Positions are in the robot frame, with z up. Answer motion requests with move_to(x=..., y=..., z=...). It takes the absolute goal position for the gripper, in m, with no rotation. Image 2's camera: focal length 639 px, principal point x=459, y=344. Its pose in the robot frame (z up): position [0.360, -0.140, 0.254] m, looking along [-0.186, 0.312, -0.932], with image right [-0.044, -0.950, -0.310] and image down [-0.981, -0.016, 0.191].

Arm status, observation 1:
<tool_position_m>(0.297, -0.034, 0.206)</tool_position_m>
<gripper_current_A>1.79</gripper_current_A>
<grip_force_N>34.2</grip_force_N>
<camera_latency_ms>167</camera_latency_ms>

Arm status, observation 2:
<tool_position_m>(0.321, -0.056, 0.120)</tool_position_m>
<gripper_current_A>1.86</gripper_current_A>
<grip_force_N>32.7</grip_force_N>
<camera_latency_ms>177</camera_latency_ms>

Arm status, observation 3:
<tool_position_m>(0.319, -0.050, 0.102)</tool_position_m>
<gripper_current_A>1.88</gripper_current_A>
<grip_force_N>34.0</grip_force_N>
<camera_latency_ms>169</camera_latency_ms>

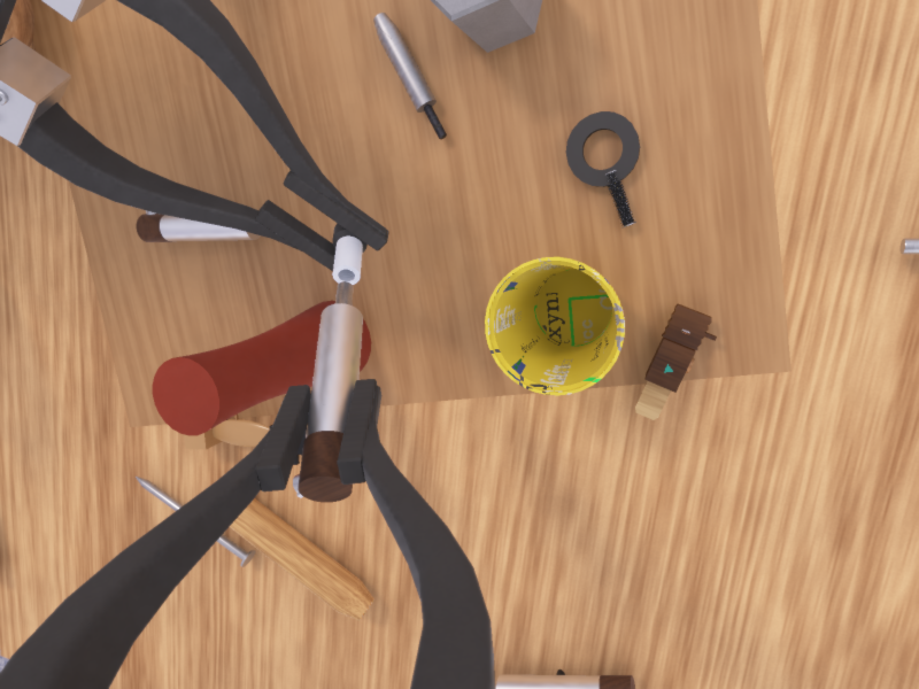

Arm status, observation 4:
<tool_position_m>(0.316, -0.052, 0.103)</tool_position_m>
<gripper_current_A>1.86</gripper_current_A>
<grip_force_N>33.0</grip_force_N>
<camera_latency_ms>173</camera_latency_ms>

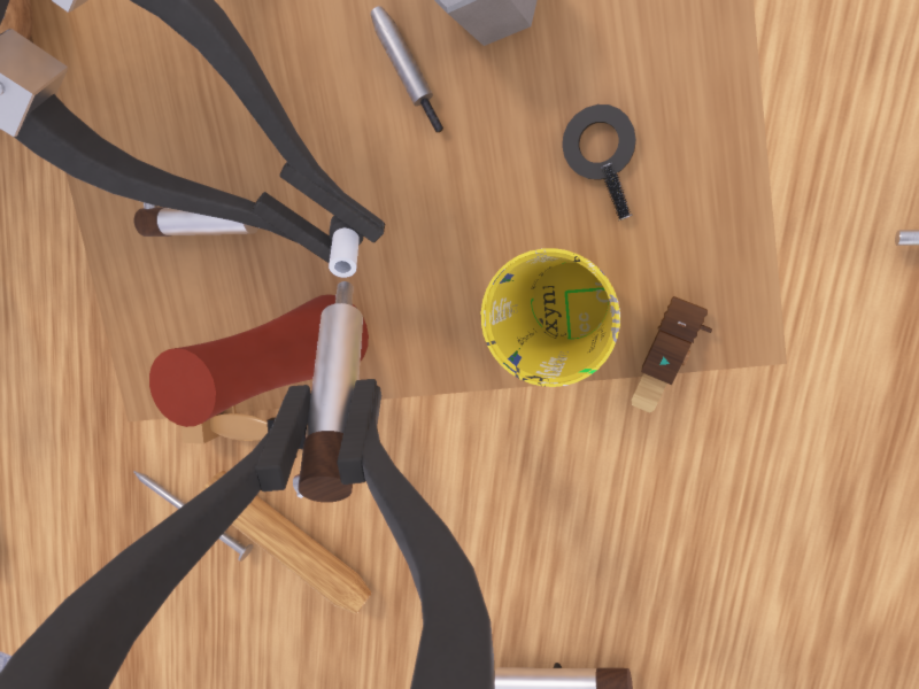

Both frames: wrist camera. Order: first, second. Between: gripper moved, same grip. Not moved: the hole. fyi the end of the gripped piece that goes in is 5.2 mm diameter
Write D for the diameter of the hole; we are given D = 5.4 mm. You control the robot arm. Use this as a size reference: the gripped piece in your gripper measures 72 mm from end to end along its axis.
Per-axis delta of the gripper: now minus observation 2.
(-0.005, 0.004, -0.017)
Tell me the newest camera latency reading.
173 ms
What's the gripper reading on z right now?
0.103
